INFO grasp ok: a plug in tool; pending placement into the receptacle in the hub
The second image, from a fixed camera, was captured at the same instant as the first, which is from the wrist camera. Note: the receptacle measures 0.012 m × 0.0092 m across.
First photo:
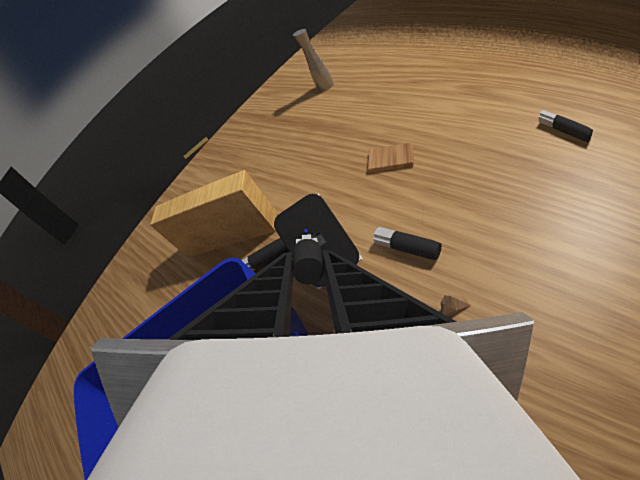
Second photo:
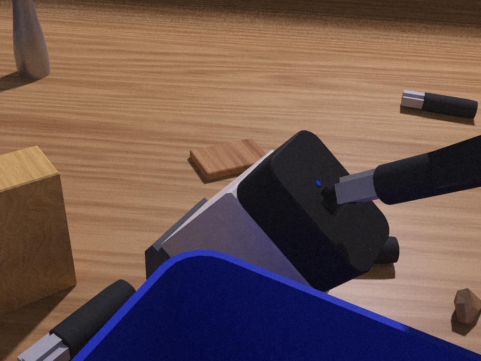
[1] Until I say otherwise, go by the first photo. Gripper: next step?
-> Tilt the plug's back end 6° left and 15° up in the image, pivoting on its tip. Turn it 31° counterclockwise, as seen from its back end. Move the plug 3.5 mm right and 1.2 mm up in the image. Then push it straight in.
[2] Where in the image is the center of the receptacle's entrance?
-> [314, 242]
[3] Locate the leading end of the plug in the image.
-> [306, 244]
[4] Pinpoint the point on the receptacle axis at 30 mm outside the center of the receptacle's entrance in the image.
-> [310, 240]
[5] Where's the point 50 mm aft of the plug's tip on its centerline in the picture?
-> [308, 270]
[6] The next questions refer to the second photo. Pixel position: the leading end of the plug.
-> [345, 194]
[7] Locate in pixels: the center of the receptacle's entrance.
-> [333, 202]
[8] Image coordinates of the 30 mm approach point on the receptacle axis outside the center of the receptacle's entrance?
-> [399, 161]
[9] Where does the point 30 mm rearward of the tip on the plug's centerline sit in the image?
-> [429, 174]
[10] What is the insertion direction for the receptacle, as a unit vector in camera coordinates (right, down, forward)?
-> [-0.57, 0.45, 0.69]
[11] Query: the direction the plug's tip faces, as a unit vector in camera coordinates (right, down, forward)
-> [-0.69, 0.20, 0.69]
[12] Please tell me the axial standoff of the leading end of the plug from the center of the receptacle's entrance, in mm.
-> 8.8 mm
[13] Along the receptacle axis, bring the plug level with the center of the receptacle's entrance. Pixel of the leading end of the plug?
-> [327, 205]
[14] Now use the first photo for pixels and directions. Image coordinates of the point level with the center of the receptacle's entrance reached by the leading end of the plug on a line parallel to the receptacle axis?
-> [308, 244]
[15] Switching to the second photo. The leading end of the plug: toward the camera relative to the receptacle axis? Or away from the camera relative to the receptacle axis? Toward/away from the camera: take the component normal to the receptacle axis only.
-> Toward
